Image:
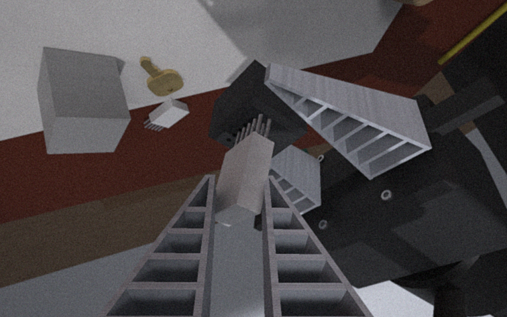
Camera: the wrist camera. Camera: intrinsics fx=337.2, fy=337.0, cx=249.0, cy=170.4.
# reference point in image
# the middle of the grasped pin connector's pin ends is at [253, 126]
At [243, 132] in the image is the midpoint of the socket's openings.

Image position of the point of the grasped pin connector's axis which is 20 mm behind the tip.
[242, 175]
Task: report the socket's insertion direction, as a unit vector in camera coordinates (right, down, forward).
[0.06, -0.78, 0.62]
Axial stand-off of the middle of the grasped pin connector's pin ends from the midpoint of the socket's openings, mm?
3.9 mm
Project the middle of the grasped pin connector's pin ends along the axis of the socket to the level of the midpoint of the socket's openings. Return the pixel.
[254, 118]
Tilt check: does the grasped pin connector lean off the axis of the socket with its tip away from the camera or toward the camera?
toward
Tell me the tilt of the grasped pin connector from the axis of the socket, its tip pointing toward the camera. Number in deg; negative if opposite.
9
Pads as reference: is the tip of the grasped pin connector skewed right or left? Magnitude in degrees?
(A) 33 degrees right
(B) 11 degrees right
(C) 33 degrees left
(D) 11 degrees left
B
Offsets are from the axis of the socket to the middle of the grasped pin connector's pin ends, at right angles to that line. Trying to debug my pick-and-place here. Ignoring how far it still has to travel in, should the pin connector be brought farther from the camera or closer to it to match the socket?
Farther
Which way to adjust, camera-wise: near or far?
Far.
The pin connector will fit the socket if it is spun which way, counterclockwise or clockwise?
clockwise
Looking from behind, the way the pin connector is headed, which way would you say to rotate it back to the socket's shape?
Clockwise.
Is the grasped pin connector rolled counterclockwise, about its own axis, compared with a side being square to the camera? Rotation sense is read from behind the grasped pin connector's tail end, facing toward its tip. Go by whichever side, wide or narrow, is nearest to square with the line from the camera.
no
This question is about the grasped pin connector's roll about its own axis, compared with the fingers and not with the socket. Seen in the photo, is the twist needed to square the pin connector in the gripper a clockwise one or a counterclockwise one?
It's a counterclockwise twist.
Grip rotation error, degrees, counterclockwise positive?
-30°
